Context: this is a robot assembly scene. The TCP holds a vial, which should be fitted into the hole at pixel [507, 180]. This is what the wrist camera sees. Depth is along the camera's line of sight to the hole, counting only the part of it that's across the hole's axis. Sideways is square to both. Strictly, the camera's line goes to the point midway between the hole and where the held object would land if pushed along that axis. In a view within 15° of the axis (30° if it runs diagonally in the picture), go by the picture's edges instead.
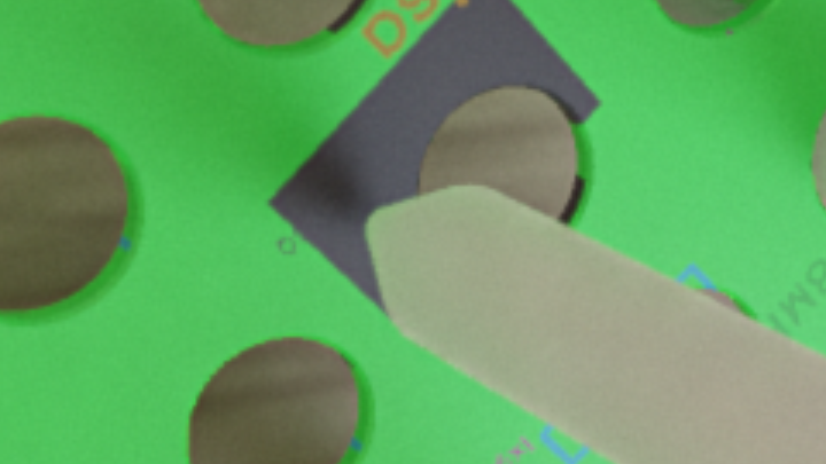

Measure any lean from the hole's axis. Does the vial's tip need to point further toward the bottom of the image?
No
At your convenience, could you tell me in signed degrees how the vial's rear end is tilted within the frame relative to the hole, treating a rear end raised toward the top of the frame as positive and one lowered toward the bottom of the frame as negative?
+2°
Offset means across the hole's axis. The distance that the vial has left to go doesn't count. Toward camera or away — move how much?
7 mm away from the camera.
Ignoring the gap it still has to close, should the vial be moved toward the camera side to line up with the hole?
No
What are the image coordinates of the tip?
(385, 228)
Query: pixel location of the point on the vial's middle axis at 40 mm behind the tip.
(754, 431)
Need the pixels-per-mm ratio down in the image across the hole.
15.5
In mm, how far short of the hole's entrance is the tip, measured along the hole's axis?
2 mm
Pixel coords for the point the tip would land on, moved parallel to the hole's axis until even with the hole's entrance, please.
(371, 219)
